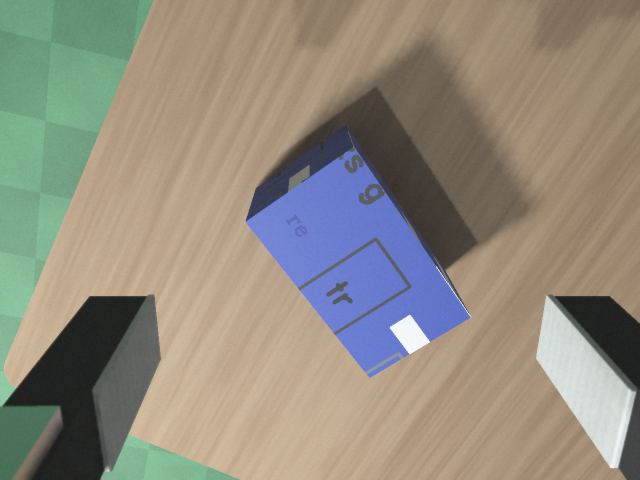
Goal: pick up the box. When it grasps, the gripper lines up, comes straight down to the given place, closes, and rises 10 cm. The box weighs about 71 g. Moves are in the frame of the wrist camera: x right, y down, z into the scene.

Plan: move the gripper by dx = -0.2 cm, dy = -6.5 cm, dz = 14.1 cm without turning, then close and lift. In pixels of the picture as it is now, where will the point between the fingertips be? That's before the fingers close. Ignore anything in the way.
(331, 144)

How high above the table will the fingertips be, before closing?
1.5 cm

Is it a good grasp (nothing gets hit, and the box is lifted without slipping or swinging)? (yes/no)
no

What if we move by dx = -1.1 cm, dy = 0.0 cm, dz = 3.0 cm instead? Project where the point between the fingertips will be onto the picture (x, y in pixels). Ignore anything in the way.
(306, 310)

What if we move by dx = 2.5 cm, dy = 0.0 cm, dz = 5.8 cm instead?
(417, 300)
